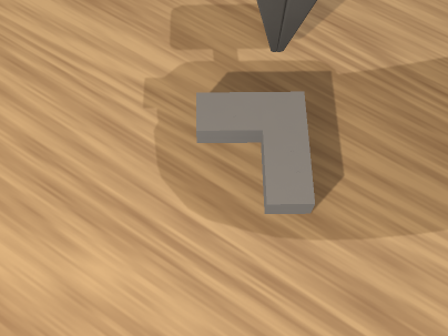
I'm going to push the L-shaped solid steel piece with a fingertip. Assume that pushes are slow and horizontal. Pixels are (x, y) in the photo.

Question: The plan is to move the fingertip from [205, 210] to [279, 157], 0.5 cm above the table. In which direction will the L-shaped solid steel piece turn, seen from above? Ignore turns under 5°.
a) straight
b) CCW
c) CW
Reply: b

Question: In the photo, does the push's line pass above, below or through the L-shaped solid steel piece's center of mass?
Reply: Below it

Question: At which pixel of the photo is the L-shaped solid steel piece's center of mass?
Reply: [264, 139]
